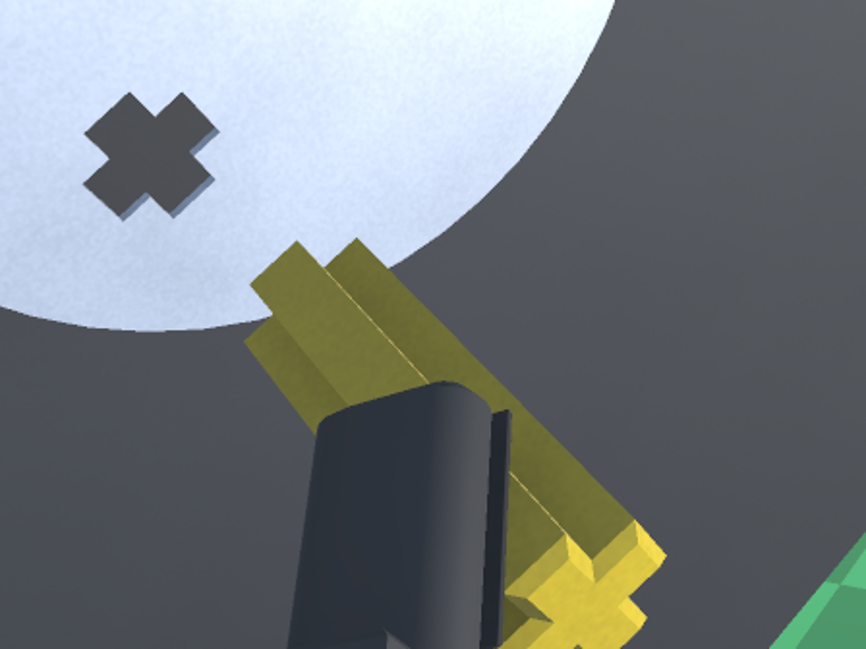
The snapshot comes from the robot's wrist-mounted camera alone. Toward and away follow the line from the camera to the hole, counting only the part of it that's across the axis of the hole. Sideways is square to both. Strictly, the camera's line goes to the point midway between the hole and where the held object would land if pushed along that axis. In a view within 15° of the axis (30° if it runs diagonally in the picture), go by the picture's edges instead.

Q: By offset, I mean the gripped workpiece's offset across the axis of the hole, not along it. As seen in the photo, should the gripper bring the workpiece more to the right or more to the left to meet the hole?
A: It should bring it more to the left.
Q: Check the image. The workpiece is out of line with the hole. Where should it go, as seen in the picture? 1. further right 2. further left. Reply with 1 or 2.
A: 2
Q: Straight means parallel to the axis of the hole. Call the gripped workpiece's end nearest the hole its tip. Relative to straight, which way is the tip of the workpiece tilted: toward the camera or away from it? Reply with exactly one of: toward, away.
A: away
